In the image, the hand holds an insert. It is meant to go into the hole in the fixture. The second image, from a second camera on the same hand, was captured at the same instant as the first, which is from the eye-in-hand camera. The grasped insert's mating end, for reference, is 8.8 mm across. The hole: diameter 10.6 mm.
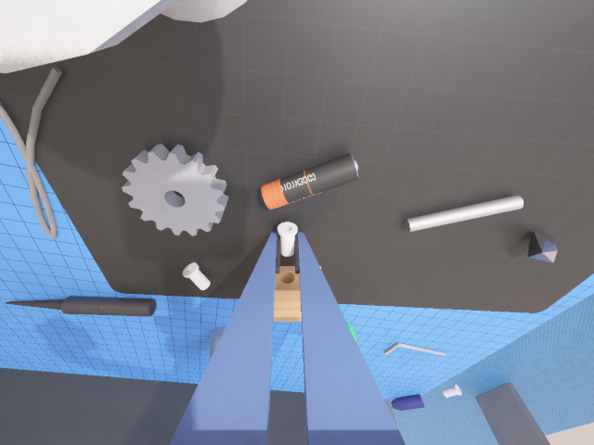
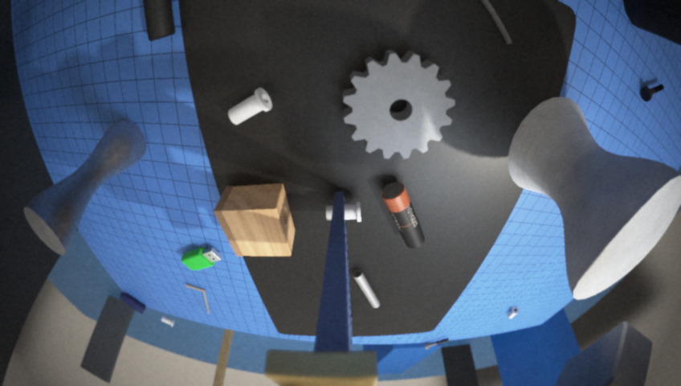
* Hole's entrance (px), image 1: (287, 277)
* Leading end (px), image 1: (287, 251)
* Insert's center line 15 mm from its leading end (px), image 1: (287, 234)
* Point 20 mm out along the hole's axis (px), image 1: (287, 258)
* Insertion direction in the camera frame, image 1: [0.00, 0.78, 0.63]
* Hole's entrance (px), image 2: (285, 215)
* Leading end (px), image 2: (326, 213)
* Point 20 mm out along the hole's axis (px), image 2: (318, 214)
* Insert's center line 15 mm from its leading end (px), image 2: (352, 211)
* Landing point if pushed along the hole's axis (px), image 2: (285, 214)
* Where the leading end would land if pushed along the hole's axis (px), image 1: (287, 276)
